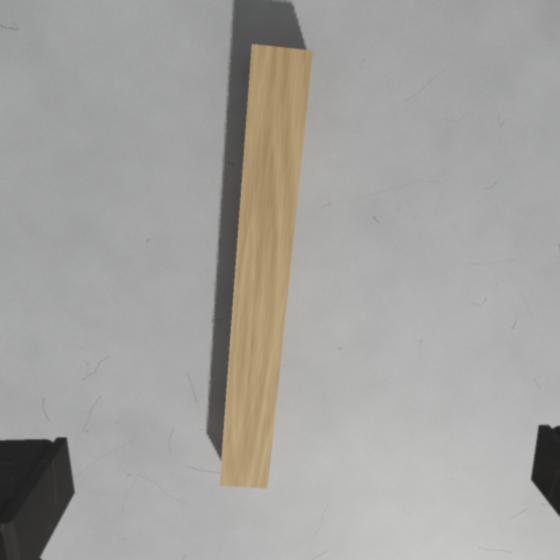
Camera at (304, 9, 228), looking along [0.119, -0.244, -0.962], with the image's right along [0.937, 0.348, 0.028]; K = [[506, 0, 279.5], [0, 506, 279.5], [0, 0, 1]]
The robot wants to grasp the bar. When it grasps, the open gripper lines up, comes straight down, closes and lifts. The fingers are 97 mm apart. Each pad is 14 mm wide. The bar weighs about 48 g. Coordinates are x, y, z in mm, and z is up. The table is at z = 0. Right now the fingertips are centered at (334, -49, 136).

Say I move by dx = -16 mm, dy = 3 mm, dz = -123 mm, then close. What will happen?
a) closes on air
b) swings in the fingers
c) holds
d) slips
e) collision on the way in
c

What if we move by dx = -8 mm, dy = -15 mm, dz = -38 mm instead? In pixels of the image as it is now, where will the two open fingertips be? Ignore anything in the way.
(79, 414) and (417, 406)
